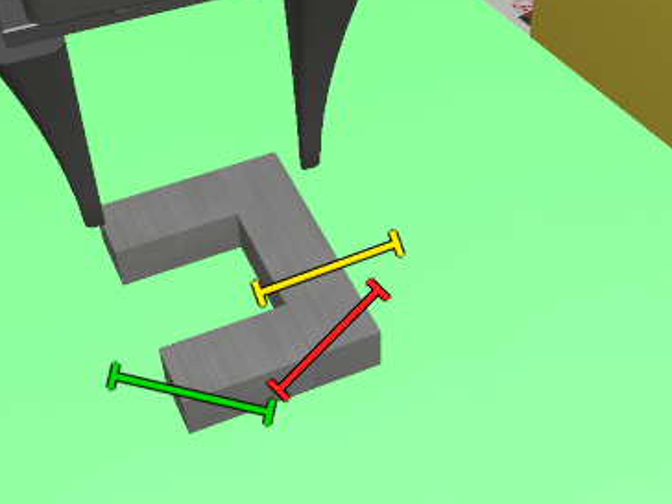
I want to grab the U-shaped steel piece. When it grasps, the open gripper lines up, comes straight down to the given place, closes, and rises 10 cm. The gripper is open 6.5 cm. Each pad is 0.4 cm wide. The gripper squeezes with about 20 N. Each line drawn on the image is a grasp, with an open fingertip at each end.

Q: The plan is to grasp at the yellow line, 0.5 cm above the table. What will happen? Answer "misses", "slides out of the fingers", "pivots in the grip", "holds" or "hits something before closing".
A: holds
